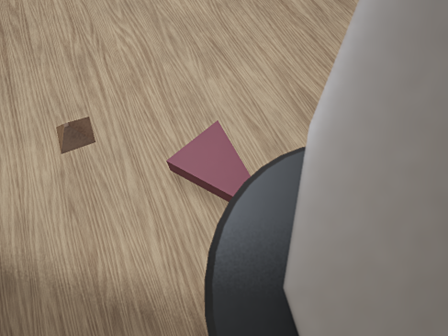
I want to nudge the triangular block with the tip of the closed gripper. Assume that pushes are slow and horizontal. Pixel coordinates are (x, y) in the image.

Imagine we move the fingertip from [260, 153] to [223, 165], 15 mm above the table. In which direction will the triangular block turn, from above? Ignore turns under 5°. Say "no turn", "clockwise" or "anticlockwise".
no turn

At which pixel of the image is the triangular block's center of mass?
[218, 168]

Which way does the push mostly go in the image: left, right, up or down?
left
